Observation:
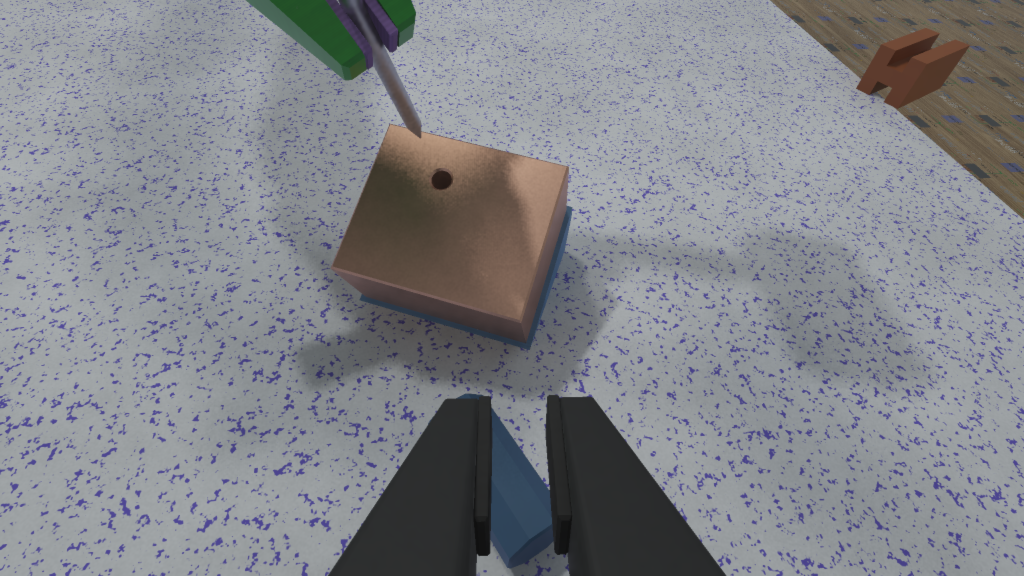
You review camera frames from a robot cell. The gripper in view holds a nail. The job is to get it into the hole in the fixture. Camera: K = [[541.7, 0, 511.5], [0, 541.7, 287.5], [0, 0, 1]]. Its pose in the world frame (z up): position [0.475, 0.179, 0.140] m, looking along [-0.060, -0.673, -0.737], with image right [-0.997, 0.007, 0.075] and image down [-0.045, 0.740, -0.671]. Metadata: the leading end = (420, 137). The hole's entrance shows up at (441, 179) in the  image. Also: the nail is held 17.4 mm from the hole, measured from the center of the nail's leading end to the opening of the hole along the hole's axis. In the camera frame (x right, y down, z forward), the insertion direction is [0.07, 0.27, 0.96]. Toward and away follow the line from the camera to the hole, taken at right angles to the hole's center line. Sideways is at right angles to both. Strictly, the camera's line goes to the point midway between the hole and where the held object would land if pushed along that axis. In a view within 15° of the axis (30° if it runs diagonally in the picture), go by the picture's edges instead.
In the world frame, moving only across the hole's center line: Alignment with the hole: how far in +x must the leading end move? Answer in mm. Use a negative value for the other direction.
-2.2
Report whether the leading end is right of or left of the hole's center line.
left
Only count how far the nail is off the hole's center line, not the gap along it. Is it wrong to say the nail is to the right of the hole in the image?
Yes
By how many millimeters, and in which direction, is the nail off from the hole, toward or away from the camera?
3.6 mm away from the camera
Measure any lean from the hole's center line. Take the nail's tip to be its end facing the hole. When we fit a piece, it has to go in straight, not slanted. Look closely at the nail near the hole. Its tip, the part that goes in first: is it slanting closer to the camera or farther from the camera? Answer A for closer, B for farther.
A
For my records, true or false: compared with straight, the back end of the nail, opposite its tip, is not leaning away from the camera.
False
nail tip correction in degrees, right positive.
-2.6
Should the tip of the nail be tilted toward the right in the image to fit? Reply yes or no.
no
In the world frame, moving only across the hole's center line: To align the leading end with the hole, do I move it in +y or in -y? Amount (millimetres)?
2.8 mm +y
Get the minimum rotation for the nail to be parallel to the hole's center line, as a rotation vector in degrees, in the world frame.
[-2, -3, 2]
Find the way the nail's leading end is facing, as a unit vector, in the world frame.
[-0.20, -0.41, -0.89]
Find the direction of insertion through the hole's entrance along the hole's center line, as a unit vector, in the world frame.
[-0.14, -0.44, -0.89]
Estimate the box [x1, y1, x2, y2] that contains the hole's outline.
[430, 169, 451, 188]
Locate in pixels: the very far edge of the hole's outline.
(437, 170)
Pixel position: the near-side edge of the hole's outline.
(444, 187)
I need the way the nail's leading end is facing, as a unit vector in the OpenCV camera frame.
[0.13, 0.31, 0.94]
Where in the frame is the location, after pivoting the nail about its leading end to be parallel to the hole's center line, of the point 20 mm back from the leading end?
(399, 89)
